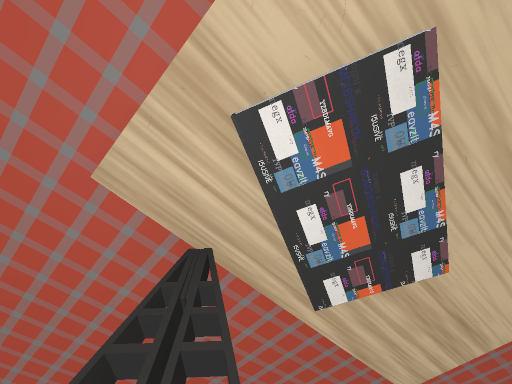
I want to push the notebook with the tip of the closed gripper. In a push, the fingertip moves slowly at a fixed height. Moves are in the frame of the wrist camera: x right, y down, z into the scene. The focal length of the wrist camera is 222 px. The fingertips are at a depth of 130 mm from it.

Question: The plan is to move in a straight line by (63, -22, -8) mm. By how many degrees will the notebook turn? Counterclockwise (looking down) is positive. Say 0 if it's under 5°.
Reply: 0

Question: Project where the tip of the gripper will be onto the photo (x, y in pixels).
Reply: (312, 219)

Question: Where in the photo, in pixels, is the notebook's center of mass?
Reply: (354, 203)
